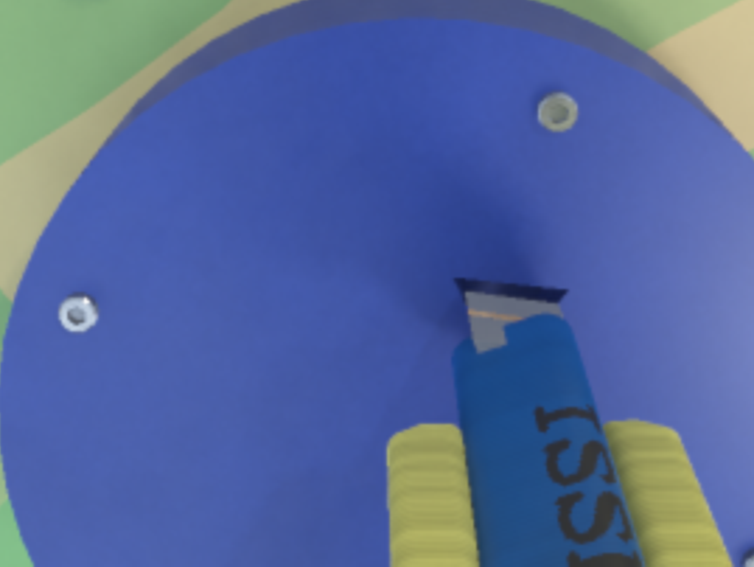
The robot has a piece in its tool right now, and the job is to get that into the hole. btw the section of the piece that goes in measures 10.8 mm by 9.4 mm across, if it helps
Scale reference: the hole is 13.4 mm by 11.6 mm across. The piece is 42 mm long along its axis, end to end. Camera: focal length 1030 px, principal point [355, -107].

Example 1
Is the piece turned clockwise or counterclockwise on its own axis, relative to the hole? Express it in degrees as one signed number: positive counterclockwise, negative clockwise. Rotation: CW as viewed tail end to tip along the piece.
-3
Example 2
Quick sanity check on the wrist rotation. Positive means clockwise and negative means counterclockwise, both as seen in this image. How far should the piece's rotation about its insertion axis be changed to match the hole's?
-3°
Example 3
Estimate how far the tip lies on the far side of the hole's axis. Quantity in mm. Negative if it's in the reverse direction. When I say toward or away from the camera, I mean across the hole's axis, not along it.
0.2
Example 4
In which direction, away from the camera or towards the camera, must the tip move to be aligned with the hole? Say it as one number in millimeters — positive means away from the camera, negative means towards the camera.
-0.2
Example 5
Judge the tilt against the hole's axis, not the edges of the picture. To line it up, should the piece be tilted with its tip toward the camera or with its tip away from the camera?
Tilt it 6° with its tip away from the camera.
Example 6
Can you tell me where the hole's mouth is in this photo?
[506, 314]
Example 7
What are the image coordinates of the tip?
[506, 320]
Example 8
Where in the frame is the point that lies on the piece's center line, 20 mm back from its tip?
[535, 455]
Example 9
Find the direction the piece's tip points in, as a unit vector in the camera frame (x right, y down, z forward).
[0.00, -0.24, 0.97]
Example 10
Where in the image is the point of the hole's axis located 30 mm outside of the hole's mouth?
[544, 504]
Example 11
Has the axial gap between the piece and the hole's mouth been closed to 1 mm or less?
Yes
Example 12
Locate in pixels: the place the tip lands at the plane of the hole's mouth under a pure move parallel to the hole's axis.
[506, 316]
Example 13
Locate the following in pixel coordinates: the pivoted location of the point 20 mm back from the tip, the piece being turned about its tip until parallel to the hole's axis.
[529, 435]
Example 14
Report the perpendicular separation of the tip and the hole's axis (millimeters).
0.3 mm
